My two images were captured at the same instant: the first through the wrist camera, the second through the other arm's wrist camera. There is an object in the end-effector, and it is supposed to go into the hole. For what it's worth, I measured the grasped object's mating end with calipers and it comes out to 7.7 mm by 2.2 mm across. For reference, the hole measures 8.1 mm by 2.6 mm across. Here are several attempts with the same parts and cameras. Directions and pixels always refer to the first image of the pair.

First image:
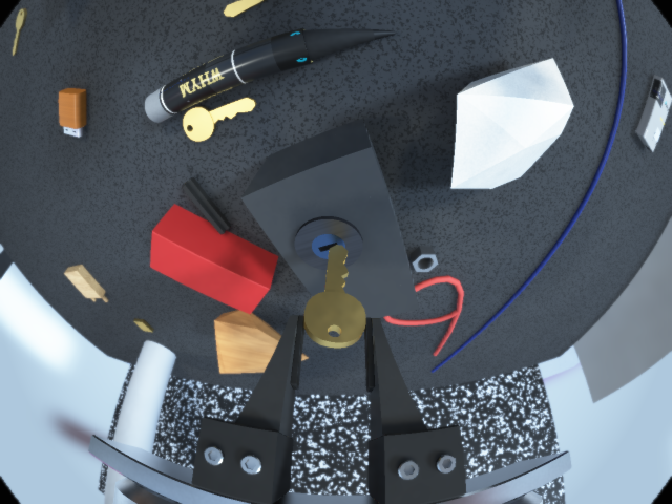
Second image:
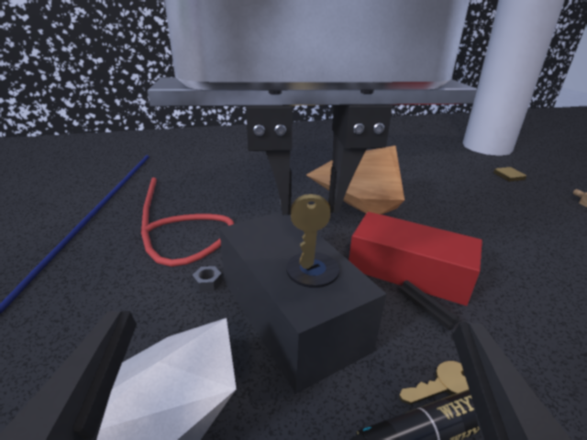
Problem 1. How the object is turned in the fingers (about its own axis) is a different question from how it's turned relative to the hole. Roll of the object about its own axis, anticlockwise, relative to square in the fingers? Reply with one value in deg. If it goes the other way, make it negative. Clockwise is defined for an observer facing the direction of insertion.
-7
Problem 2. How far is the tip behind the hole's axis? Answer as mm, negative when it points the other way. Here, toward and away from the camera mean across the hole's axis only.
-2.2
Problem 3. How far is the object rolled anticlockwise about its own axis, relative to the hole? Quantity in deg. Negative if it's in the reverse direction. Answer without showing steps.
-30
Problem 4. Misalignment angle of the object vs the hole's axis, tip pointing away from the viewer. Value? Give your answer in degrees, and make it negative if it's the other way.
2

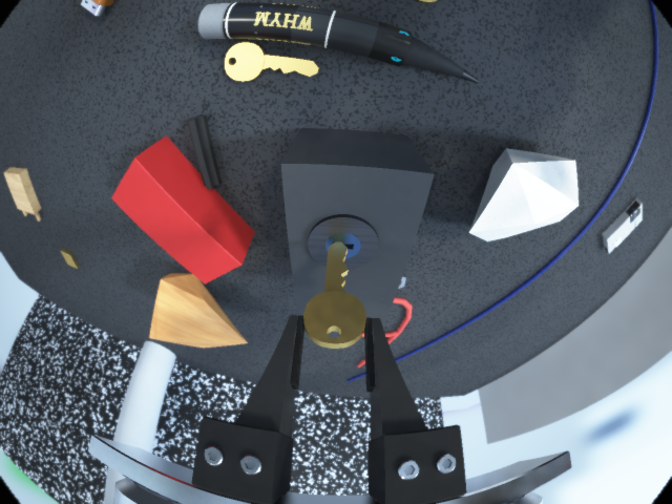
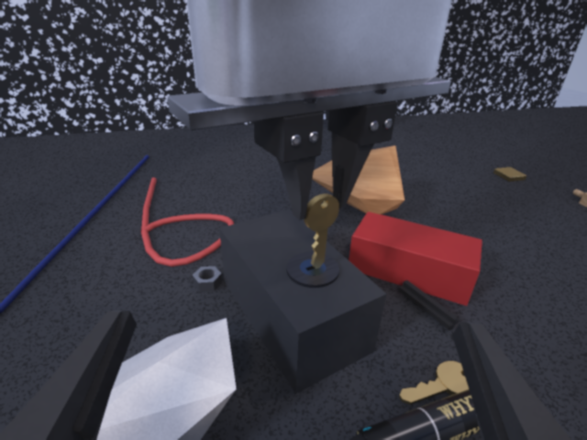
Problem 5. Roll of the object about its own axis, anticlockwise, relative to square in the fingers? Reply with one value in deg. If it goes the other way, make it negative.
0
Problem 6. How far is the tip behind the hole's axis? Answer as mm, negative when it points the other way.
-1.1
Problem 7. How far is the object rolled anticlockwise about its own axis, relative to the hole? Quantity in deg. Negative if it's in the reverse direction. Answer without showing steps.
1
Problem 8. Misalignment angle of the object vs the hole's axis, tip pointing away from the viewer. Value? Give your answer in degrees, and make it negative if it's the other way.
0

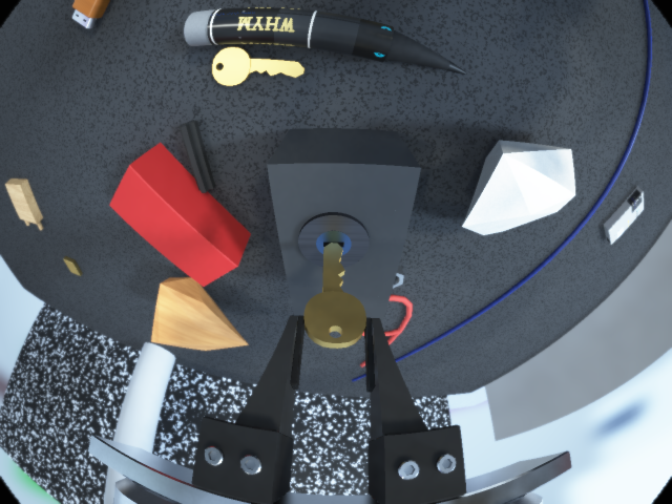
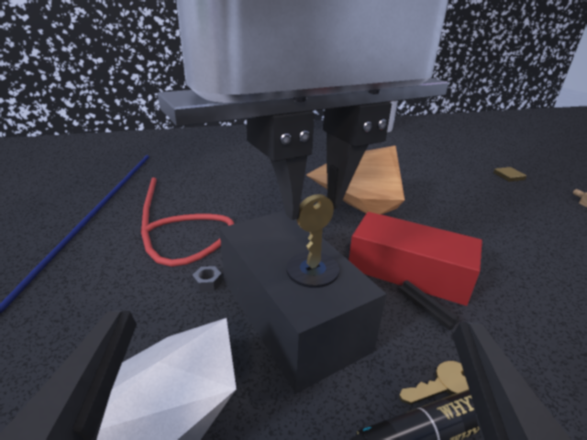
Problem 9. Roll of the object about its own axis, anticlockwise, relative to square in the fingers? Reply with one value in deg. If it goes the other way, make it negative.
-3
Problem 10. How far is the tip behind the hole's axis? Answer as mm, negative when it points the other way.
-0.1
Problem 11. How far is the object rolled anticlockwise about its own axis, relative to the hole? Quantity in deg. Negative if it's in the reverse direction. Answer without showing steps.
-4
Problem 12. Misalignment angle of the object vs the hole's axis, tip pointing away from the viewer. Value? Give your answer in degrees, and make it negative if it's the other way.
1

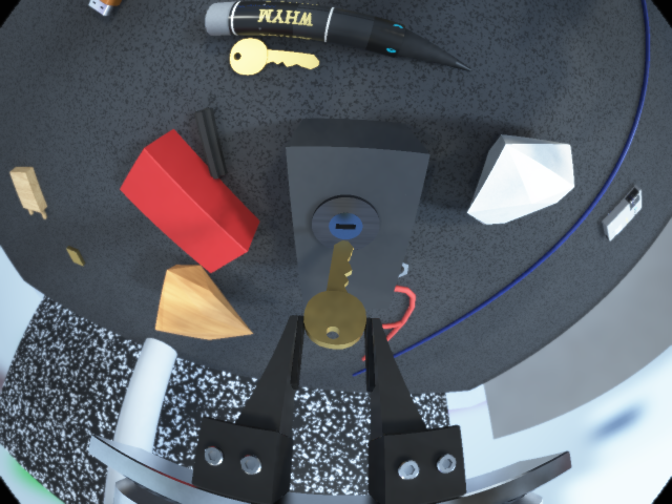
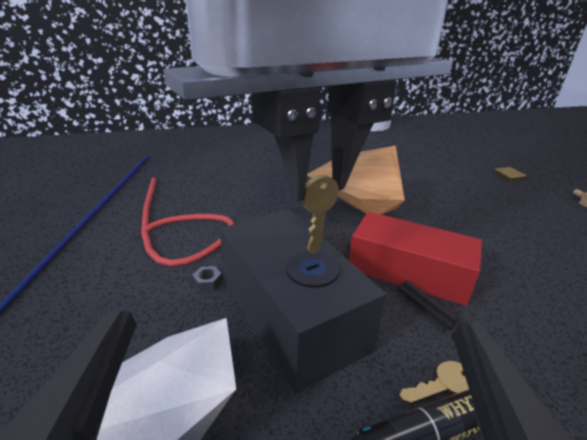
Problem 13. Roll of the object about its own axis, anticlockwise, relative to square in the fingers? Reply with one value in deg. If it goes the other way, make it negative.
-3
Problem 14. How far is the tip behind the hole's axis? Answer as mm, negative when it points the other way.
1.3
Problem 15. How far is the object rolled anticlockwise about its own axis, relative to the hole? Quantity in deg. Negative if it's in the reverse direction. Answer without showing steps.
-3
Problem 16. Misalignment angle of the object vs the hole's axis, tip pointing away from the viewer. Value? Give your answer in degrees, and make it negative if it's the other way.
-2
